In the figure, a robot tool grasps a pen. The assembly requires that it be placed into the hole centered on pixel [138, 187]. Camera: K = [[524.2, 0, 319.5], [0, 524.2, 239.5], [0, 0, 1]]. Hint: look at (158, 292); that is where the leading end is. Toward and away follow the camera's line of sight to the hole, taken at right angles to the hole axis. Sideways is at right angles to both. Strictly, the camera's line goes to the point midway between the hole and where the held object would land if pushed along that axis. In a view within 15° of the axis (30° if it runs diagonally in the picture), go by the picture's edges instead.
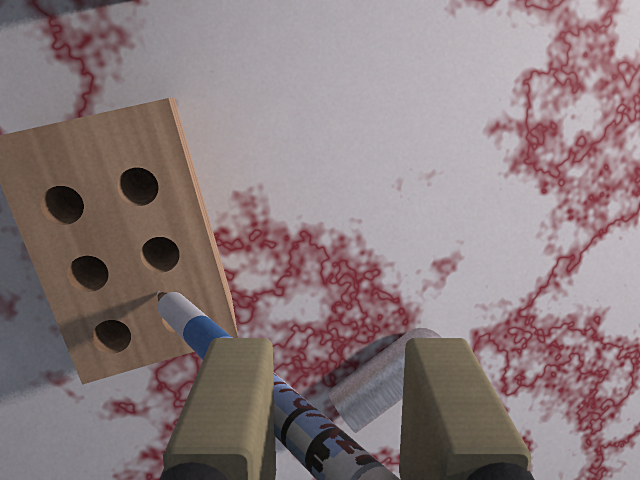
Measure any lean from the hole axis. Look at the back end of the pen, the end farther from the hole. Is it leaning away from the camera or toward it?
Toward it
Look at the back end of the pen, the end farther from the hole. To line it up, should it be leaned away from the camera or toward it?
Away
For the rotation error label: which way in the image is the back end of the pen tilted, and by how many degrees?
Right, 18°
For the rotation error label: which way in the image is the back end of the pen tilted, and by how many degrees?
Right, 18°
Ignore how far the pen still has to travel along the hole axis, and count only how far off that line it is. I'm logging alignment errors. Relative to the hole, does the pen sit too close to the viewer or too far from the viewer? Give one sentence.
It sits too far from the viewer.
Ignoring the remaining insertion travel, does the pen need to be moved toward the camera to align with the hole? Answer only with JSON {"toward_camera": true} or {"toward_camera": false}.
{"toward_camera": true}
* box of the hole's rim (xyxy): [117, 167, 158, 206]
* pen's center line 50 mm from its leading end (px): (233, 363)
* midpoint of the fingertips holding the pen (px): (338, 409)
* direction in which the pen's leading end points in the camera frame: [-0.54, -0.19, 0.82]
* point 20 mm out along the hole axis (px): (128, 202)
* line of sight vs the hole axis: 11°
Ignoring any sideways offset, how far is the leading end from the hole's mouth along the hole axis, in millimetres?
Can't tell exactly from nearly end-on: about 0 to 7 mm. A side view would help.
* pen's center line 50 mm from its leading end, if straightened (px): (138, 391)
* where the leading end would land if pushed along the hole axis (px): (158, 292)
